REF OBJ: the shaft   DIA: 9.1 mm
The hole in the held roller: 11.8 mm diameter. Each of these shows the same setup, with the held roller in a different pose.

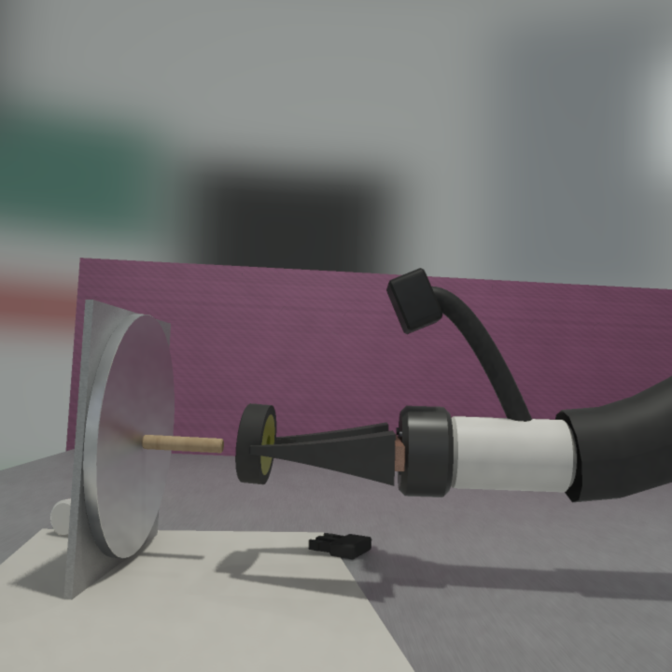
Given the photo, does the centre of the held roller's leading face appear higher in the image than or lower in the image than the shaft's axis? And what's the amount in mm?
2.9 mm higher
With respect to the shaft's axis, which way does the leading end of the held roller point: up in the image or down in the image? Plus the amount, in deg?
2° up
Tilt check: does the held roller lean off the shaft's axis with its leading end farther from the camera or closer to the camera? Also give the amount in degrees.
4° farther
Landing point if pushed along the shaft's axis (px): x=221, y=441
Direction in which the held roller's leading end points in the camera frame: [-0.99, -0.07, 0.12]

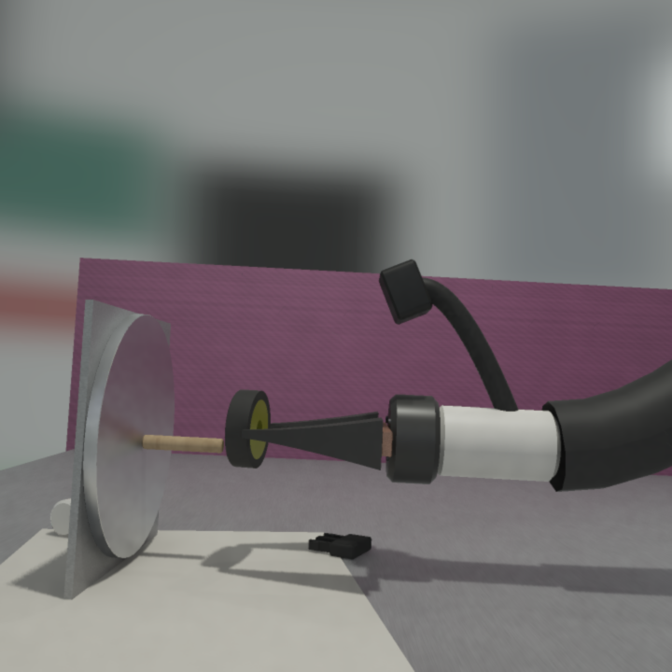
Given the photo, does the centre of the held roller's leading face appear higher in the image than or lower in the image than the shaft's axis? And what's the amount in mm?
12.0 mm higher
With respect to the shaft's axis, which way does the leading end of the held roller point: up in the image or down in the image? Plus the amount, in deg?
1° up
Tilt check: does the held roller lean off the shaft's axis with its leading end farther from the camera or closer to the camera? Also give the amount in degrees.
9° farther
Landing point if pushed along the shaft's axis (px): x=225, y=427
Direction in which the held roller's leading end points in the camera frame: [-0.98, -0.04, 0.20]

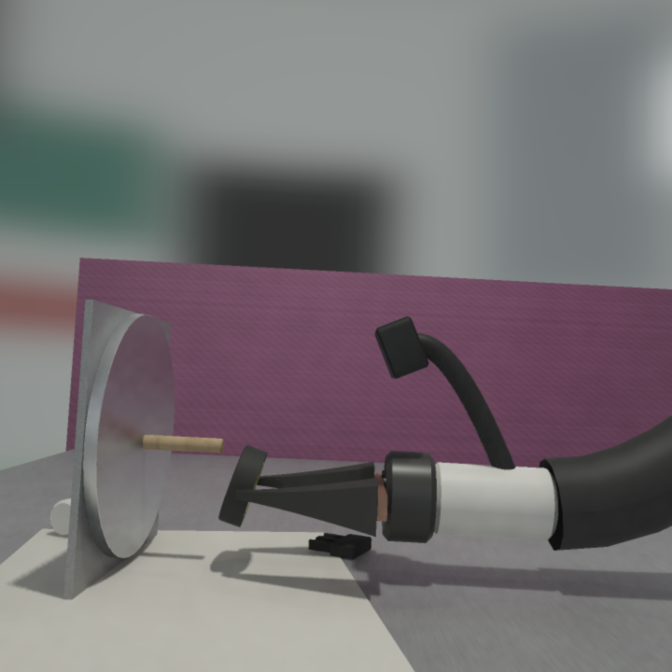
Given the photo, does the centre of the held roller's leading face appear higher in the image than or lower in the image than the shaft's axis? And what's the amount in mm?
22.0 mm lower
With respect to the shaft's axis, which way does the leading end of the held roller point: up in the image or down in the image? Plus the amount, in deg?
16° up
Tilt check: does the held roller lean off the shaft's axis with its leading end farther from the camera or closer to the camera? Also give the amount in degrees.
6° closer
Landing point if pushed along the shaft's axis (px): x=220, y=481
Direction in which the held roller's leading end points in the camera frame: [-0.94, -0.34, -0.01]

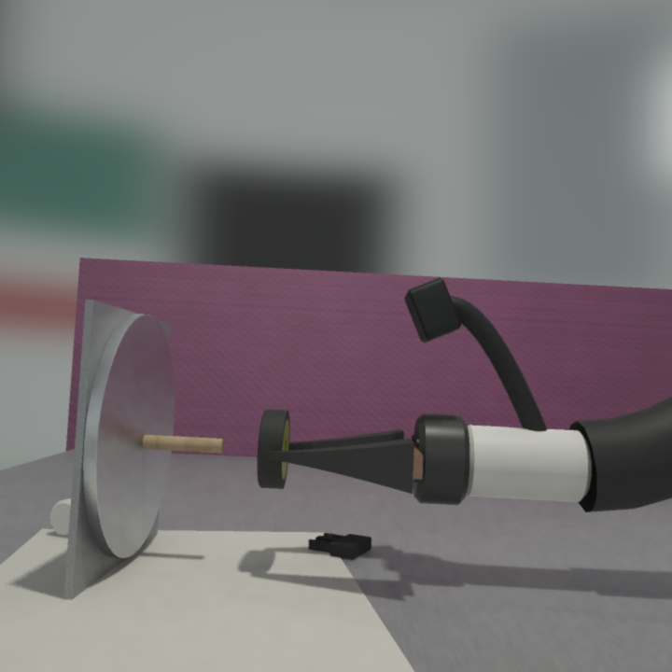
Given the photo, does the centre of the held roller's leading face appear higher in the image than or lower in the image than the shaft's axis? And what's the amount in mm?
0.0 mm
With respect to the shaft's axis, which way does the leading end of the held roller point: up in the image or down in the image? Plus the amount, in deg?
0°
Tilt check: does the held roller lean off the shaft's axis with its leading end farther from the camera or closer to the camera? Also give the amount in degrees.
0°
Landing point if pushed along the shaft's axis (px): x=222, y=445
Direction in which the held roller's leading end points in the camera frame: [-1.00, -0.05, 0.04]

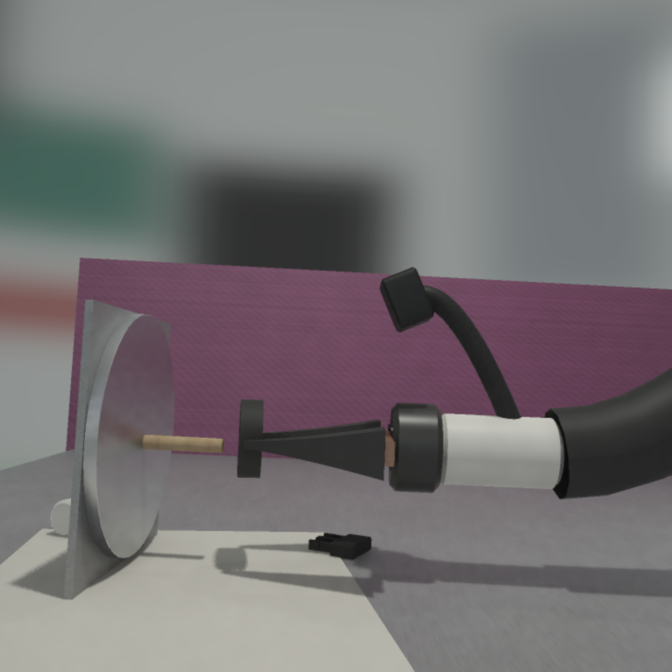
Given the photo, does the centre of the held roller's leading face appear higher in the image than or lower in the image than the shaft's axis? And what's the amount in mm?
5.5 mm higher
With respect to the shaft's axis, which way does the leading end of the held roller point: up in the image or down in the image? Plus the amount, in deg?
1° down
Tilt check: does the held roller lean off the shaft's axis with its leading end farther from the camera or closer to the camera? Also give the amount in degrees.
9° closer
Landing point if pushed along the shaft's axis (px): x=223, y=437
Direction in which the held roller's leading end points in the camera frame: [-0.99, -0.05, -0.13]

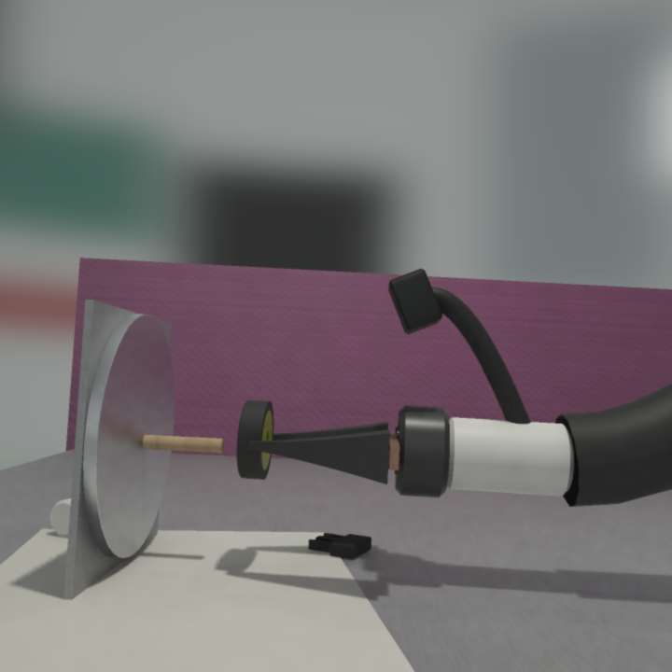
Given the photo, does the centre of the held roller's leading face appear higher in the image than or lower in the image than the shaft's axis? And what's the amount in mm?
5.3 mm higher
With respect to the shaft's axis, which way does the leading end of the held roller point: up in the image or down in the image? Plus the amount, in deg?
1° up
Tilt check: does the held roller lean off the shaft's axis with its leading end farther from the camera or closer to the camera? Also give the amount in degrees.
2° farther
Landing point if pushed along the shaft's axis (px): x=223, y=437
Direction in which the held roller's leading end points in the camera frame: [-1.00, -0.05, 0.07]

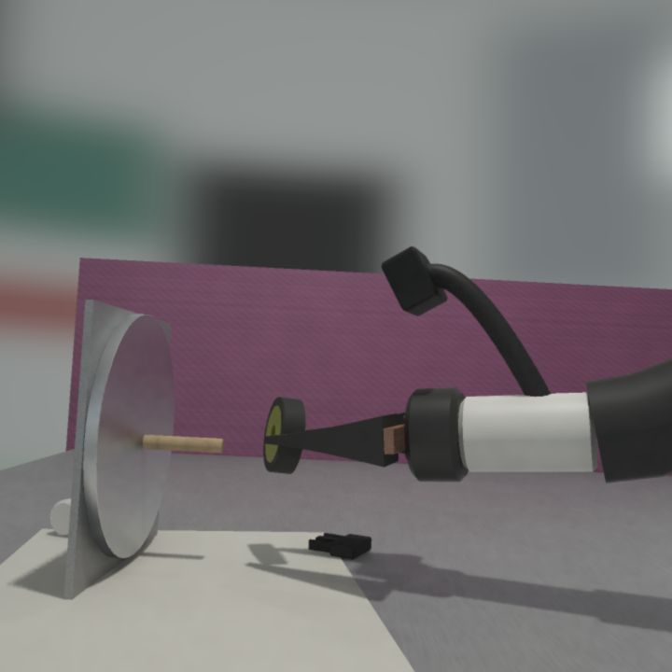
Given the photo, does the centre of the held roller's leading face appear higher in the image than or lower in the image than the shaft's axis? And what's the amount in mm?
9.5 mm higher
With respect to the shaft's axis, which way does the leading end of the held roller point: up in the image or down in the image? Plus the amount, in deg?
4° up
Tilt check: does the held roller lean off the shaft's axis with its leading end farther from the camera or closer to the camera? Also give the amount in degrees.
21° closer
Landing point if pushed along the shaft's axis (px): x=227, y=431
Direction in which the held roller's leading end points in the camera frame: [-0.94, -0.17, -0.31]

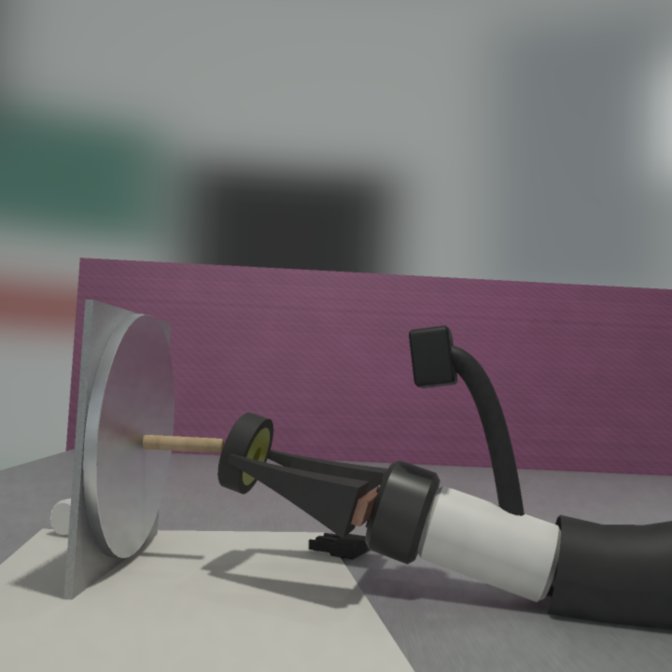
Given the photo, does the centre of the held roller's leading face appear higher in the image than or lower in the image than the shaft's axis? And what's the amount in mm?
1.4 mm lower
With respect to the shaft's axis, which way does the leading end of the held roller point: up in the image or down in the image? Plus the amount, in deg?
16° up
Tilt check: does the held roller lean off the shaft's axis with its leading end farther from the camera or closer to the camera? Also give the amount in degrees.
10° farther
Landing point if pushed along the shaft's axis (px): x=222, y=448
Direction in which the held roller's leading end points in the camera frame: [-0.93, -0.28, 0.25]
